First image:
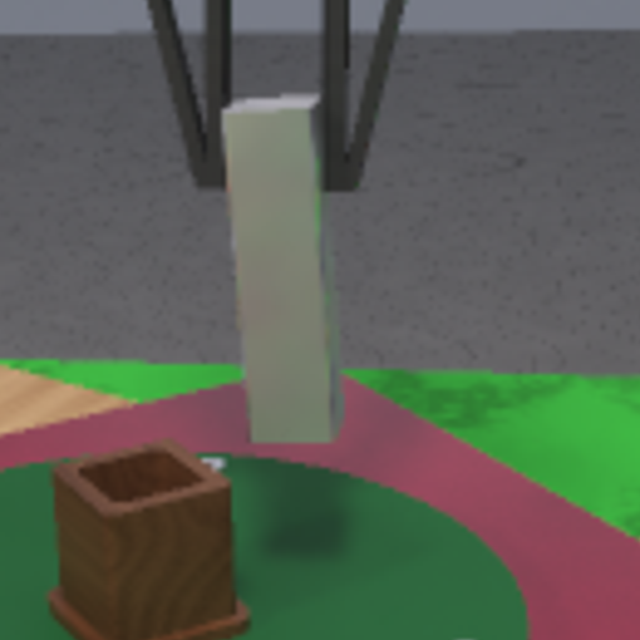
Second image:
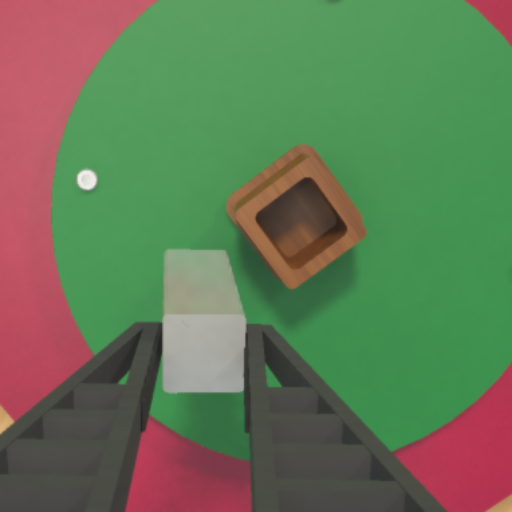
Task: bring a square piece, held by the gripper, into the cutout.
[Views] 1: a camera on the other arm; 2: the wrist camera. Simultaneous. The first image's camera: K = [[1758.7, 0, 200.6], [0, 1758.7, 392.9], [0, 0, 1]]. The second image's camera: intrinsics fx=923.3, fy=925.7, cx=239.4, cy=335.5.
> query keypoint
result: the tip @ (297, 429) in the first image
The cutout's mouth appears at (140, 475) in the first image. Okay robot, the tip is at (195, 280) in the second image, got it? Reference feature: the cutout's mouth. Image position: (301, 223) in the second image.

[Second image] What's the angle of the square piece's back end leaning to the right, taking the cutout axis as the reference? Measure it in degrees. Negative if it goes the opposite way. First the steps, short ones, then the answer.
Tip at (195, 280)
30 mm back along its center line: (200, 322)
If it were straight, that would be at (188, 308)
The difference has a component of 11.5 px to the right
At about 5.86 px/mm, that's 11.5 / 5.86 = 2.0 mm
Its back end leans asin(2.0 / 30) = 4° that way, so its tip points to the left
Answer: 4
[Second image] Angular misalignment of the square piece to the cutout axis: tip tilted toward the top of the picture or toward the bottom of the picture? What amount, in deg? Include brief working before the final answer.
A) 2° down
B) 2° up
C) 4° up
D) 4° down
Tip at (195, 280)
30 mm back along its center line: (200, 322)
If it were straight, that would be at (188, 308)
The difference has a component of 13.5 px toward the bottom of the picture
At about 5.76 px/mm, that's 13.5 / 5.76 = 2.3 mm
Its back end leans asin(2.3 / 30) = 4° that way, so its tip points toward the top of the picture
Answer: C
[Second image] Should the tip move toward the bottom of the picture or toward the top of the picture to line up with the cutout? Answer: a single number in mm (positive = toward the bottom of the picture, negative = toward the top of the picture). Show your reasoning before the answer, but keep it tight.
Tip at (195, 280), cutout at (301, 223)
Gap along the axis ≈ 3.1 mm
Pushed straight in, it lands at (196, 277)
Its miss has a component of 54.0 px toward the bottom of the picture
Scale that way ≈ 4.89 px/mm
Offset = 54.0 / 4.89 = 11.0 mm
Answer: -11.0
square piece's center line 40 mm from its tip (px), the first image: (276, 156)
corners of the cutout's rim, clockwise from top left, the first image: (73, 469), (162, 447), (208, 481), (115, 505)
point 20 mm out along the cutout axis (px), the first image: (132, 343)
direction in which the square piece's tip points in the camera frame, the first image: [0.09, 0.95, 0.28]
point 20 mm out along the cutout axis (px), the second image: (309, 235)
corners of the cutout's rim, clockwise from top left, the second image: (251, 216), (309, 173), (350, 231), (293, 273)
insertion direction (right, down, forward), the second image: [-0.01, -0.22, 0.98]
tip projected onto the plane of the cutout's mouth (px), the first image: (298, 448)
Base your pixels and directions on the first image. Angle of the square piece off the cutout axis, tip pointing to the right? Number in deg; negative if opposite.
3
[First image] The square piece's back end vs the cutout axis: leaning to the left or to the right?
left
